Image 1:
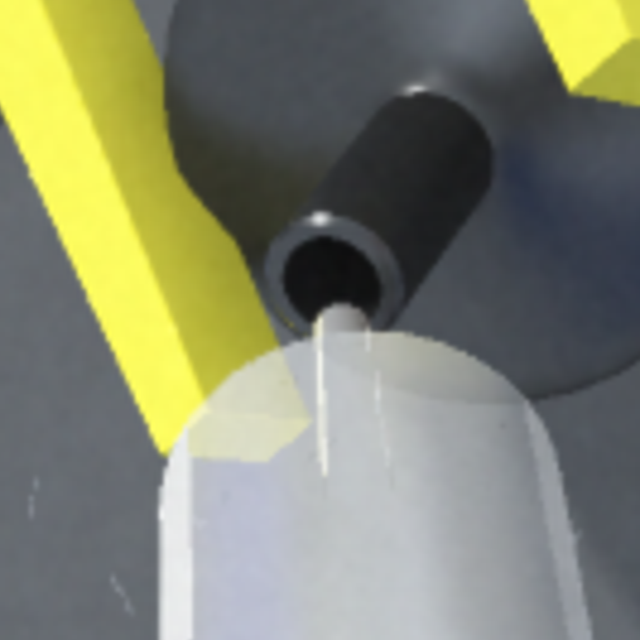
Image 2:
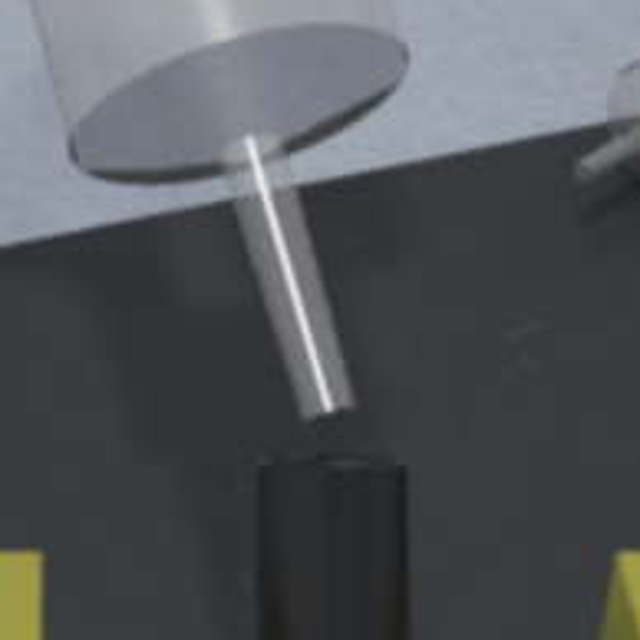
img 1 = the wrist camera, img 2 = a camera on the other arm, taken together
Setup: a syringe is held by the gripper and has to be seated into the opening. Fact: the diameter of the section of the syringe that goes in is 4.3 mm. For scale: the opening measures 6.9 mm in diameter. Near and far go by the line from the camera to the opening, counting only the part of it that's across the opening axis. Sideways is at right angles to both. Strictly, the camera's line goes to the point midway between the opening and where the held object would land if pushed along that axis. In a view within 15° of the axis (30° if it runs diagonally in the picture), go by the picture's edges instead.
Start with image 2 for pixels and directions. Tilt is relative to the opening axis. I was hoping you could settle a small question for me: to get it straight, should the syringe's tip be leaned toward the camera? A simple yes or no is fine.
No
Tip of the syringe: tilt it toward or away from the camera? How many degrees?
Away, 15°
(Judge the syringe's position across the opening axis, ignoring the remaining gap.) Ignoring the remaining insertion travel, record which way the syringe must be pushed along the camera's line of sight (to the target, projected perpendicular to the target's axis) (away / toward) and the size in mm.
Toward, 2.3 mm
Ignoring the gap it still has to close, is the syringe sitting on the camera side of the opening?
No
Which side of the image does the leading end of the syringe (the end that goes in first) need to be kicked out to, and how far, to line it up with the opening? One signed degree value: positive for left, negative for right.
16°
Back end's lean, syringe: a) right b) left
b
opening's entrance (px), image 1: x=331, y=284
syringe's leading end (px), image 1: x=342, y=328
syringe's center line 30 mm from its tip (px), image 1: x=367, y=576
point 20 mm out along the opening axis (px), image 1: x=223, y=428
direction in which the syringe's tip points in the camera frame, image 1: [-0.01, -0.59, 0.80]
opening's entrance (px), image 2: x=332, y=457
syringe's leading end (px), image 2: x=330, y=417
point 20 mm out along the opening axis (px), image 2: x=332, y=147
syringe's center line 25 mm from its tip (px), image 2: x=229, y=76
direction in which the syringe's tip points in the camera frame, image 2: [0.24, 0.92, -0.29]
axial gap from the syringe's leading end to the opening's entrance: 2.6 mm
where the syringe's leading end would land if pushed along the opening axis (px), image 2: x=330, y=456
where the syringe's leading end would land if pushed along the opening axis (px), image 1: x=354, y=310
